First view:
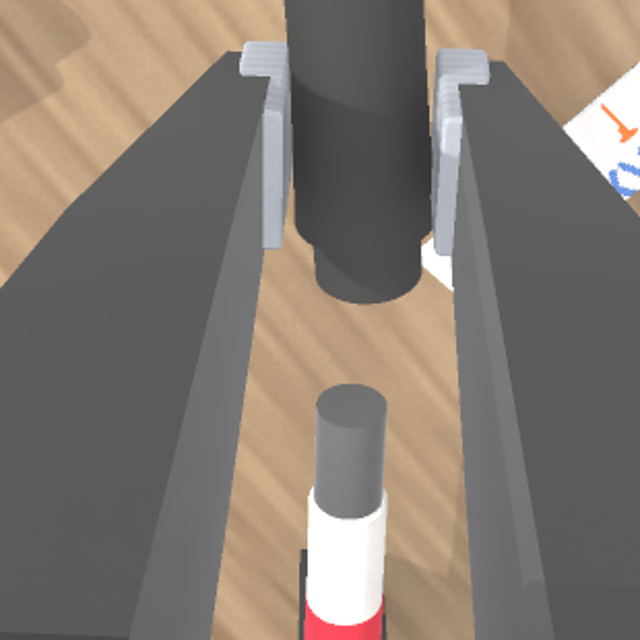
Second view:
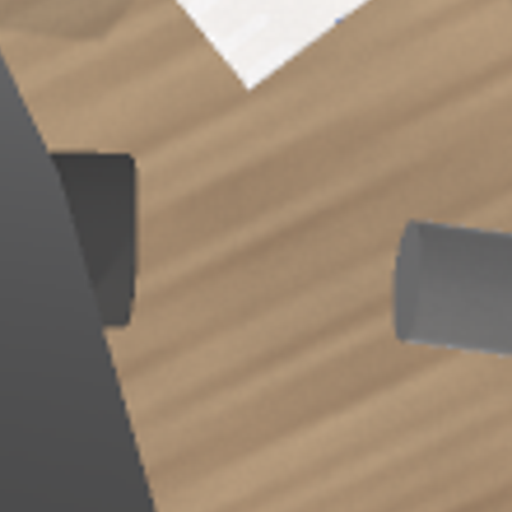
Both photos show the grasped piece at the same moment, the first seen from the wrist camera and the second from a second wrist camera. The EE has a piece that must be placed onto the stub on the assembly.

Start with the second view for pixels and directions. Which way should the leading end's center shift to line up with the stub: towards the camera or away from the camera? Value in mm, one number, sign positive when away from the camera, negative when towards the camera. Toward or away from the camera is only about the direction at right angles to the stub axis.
4.0
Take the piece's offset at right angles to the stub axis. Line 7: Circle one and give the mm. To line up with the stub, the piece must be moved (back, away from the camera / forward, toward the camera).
Back, away from the camera, 4.0 mm
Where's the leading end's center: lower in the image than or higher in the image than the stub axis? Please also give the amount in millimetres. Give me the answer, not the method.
Higher, 0.1 mm
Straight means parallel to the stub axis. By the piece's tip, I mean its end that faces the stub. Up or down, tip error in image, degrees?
Up 5.3°
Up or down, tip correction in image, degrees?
Down 5.3°
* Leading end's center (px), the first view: [368, 273]
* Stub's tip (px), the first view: [351, 405]
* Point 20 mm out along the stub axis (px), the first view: [355, 296]
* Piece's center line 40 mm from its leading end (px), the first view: [355, 20]
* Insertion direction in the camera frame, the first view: [-0.03, 0.90, 0.43]
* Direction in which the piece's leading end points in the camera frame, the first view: [0.05, 0.88, 0.47]
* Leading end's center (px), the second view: [129, 240]
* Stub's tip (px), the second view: [406, 280]
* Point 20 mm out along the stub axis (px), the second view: [194, 251]
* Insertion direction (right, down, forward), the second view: [0.99, 0.14, 0.03]
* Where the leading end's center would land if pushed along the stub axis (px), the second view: [416, 279]
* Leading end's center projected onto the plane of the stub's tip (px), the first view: [362, 420]
